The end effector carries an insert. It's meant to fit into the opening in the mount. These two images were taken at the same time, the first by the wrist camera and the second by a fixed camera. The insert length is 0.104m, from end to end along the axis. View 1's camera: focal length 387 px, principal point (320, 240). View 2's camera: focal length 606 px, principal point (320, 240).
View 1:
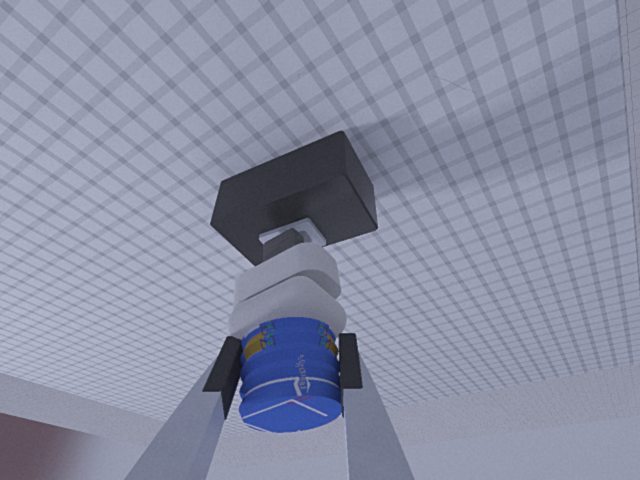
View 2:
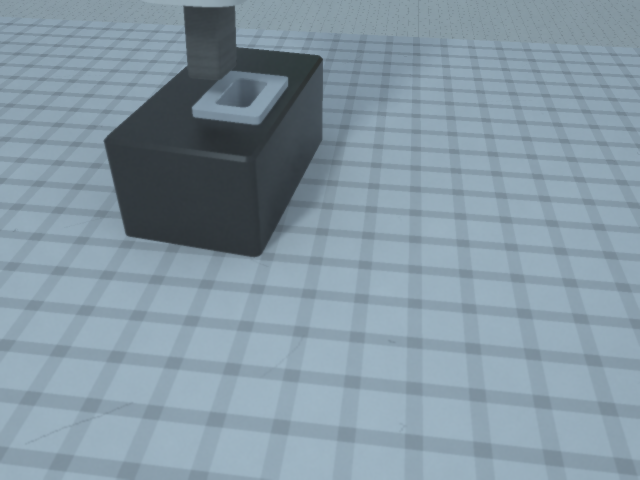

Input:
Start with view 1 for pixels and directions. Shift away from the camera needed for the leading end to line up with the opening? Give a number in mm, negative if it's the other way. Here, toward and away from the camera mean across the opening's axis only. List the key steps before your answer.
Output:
View 1: leading end at (283, 240), opening at (292, 241)
View 2: leading end at (213, 71), opening at (242, 92)
Let g be the gap along the axis, d the offset away from view 1's camera, and s the offset to the right in view 1
s ≈ -5.9 mm
In view 1 it looks -0.4 mm out along the axis: 0.77 g + 0.64 d + 0.01 s = -0.4
In view 2 it looks 7.9 mm out along the axis: 0.92 g - 0.33 d + 0.22 s = 7.9
Solving: g = 6.9 mm, d = -8.8 mm
Answer: 8.8

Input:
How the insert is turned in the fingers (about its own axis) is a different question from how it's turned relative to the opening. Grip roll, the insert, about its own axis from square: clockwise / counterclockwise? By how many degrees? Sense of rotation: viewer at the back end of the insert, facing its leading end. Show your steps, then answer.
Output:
Across its leading end, its midline runs from (269, 248) to (298, 232)
Square in the fingers, that would run from (265, 242) to (301, 238)
So it's rolled about 31° counterclockwise
Answer: Counterclockwise, 31°

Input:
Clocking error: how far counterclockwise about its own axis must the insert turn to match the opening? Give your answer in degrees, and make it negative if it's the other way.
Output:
-6

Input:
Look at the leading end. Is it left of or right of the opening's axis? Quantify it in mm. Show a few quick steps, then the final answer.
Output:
Leading end at (283, 240), opening at (292, 241)
Gap along the axis ≈ 6.8 mm
Pushed straight in, it lands at (284, 231)
Its miss has a component of 9.3 px left
Scale that way ≈ 1.59 px/mm
Offset = 9.3 / 1.59 = 5.8 mm
Answer: Left, 5.8 mm

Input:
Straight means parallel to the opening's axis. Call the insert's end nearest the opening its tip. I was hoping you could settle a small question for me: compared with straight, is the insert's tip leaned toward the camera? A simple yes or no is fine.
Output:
No

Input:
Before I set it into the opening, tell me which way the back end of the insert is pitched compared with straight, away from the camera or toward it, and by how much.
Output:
Toward the camera by 4°

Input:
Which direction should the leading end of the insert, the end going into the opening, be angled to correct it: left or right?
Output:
right

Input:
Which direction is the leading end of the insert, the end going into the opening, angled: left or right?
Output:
left
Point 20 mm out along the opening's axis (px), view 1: (290, 266)
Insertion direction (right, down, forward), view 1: [0.01, -0.77, 0.64]
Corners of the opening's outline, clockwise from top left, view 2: (237, 77), (268, 81), (247, 107), (213, 103)
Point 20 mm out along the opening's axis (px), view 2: (238, 37)
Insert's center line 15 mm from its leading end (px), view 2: (211, 28)
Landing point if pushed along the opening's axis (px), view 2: (215, 89)

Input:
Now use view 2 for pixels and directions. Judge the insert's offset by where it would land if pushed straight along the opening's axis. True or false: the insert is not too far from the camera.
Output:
False

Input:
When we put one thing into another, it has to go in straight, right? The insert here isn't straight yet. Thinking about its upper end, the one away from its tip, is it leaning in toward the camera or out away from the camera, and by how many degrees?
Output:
Out away from the camera, 7 degrees.
